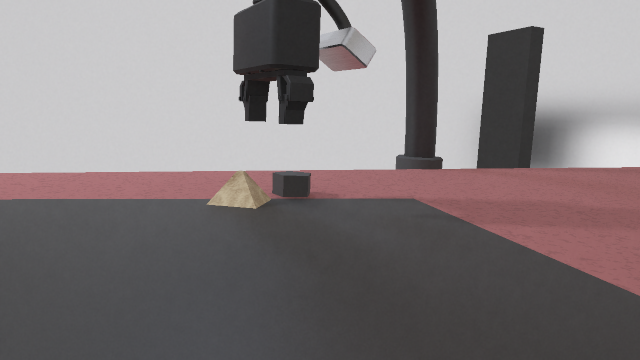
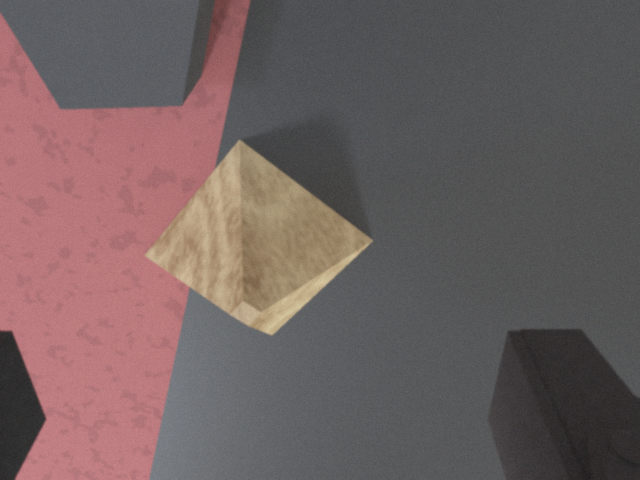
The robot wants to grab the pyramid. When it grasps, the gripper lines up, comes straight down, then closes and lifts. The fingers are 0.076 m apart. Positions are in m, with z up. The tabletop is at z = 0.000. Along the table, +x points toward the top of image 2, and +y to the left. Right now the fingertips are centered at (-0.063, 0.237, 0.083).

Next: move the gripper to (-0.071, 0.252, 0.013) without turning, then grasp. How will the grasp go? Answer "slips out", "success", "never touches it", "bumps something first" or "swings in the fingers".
slips out
